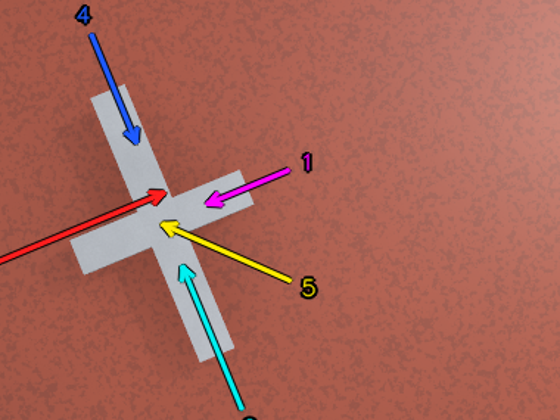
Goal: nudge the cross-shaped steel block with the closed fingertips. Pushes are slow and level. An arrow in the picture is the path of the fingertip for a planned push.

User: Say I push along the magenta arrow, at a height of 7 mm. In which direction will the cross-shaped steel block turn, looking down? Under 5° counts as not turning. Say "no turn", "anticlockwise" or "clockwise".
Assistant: no turn
